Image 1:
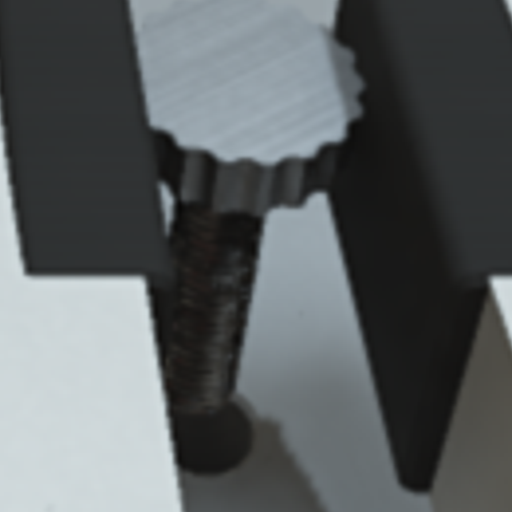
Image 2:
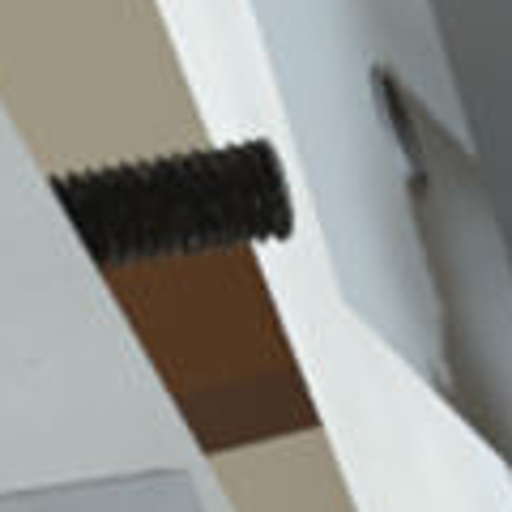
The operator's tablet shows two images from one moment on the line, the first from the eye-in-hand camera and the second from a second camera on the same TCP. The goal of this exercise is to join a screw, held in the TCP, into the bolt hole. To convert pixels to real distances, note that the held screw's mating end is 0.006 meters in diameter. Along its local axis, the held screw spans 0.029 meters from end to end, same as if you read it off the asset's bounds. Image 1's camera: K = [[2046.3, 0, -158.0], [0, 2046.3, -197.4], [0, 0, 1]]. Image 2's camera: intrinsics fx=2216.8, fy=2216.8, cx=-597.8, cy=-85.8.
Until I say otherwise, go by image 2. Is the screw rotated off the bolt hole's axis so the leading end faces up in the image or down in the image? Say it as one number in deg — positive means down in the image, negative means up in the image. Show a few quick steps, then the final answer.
Leading end at x=278, y=187
10 mm back along its center line: x=91, y=219
If it were straight, that would be at x=95, y=238
The difference has a component of 18.7 px up in the image
At about 18.62 px/mm, that's 18.7 / 18.62 = 1.0 mm
Its back end leans asin(1.0 / 10) = 6° that way, so its leading end points down in the image
Final answer: 6
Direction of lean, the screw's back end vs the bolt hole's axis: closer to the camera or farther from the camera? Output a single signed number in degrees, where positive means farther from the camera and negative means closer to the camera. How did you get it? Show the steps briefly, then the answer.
If it were straight, the screw would be seen about 81° from end-on
It's seen about 79° from end-on
Its back end leans 81 - 79 = 2° closer to the camera, so its leading end points farther from the camera
Final answer: -2
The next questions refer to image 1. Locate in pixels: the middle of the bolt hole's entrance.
x=204, y=428
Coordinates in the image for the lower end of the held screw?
x=191, y=379
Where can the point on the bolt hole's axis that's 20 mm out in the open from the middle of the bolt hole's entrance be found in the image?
x=207, y=247
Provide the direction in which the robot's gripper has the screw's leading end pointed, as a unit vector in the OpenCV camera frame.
[0.00, 0.80, 0.60]
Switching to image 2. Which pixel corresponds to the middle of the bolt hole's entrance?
x=398, y=132
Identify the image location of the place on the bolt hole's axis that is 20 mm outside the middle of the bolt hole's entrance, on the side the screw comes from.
x=31, y=234
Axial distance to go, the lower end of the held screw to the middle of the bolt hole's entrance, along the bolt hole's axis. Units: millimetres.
6.8 mm
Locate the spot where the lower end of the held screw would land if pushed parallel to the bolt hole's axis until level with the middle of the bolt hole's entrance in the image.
x=404, y=152
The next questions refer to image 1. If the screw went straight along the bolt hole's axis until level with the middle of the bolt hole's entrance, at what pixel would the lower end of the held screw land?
x=191, y=436
